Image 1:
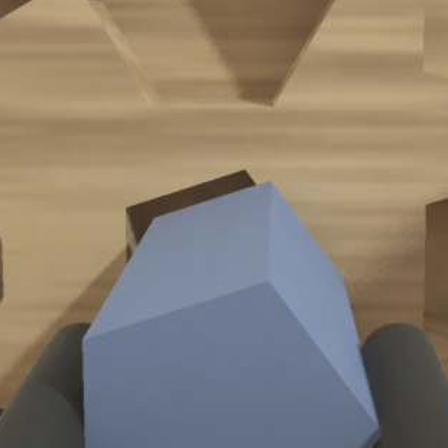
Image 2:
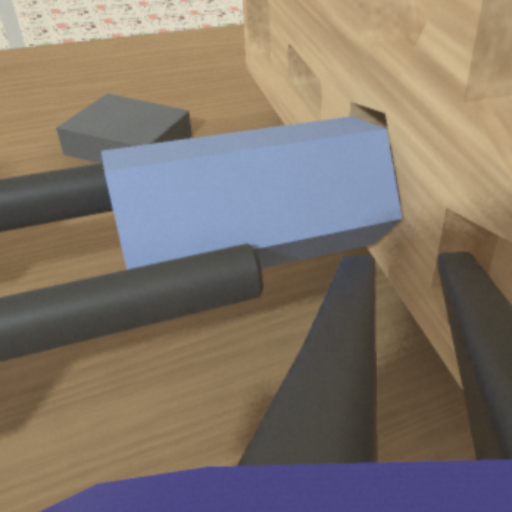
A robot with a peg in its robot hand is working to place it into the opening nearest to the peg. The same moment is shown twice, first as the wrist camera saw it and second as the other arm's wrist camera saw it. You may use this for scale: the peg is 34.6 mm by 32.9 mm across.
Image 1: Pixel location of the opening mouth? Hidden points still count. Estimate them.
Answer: (212, 269)
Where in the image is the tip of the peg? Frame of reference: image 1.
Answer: (239, 277)
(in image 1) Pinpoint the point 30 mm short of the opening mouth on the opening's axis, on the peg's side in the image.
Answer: (199, 323)
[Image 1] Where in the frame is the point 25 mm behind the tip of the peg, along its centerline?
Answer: (232, 323)
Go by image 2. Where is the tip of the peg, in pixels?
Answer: (371, 179)
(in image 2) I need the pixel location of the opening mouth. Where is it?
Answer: (370, 165)
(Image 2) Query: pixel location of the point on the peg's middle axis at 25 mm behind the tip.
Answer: (278, 195)
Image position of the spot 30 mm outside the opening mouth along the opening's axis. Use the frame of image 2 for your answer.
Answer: (259, 184)
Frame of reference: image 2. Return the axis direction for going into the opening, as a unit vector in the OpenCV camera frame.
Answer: [0.92, -0.21, 0.34]
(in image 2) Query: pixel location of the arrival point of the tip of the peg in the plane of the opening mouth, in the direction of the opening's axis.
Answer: (377, 178)
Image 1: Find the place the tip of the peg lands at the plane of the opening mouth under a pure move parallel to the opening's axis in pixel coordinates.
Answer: (239, 275)
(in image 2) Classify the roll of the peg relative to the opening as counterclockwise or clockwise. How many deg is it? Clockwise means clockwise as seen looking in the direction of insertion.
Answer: 0 deg
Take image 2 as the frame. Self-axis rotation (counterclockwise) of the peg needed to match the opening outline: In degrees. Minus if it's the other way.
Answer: 0
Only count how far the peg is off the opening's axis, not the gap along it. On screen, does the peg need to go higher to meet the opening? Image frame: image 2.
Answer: Yes
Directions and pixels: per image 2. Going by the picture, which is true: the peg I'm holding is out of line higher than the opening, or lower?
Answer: lower
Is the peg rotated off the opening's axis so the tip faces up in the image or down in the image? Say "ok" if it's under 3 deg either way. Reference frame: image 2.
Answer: ok
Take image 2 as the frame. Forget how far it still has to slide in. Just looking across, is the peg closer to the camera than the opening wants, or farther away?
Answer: closer
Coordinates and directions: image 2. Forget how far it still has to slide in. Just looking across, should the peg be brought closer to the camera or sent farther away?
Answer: farther away
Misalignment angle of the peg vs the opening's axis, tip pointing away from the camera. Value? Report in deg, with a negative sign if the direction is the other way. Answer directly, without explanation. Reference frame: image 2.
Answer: 0
